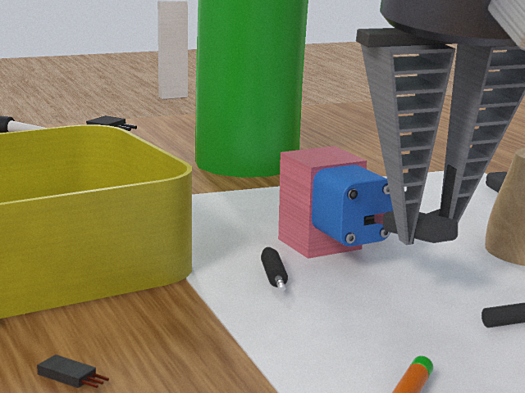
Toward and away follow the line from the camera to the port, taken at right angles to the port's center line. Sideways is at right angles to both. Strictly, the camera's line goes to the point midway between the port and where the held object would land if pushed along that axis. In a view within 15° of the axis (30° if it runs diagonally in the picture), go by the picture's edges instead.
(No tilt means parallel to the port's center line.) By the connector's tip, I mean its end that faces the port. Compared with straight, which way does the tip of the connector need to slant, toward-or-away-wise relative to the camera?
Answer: Toward the camera

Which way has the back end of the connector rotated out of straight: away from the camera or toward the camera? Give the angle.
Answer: Toward the camera, 5°

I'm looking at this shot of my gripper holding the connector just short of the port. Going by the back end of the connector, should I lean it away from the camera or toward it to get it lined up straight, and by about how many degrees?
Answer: Away from the camera, 5°

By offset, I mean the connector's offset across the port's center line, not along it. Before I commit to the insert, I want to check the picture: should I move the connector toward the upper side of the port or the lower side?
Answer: Move it toward the lower side in the picture.

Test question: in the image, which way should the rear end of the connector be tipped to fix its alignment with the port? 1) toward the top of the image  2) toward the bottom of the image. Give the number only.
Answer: 2

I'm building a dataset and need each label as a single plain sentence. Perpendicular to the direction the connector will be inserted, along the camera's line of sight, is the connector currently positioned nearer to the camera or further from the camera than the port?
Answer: It is positioned further from the camera.

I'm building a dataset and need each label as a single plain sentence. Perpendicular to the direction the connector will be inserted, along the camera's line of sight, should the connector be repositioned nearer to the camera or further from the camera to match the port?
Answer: It should be repositioned nearer to the camera.
